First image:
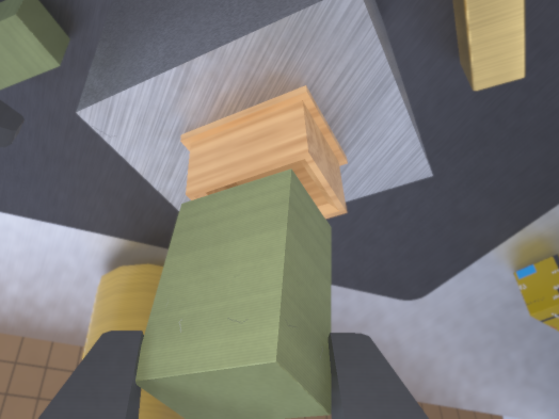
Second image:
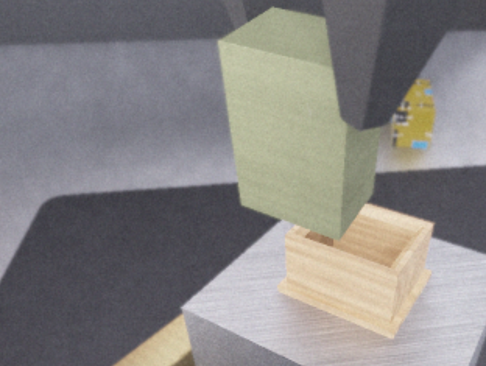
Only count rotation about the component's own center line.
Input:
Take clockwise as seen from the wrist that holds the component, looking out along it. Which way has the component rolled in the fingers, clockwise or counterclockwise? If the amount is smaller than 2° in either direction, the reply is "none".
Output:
Counterclockwise
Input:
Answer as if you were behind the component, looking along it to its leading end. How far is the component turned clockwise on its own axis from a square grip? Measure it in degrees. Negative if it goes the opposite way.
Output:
-31
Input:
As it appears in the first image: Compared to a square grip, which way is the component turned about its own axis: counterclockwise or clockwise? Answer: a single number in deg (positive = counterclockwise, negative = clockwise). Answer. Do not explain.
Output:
+31
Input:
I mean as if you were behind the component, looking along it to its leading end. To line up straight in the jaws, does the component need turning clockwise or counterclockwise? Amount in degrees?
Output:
Clockwise, 31°
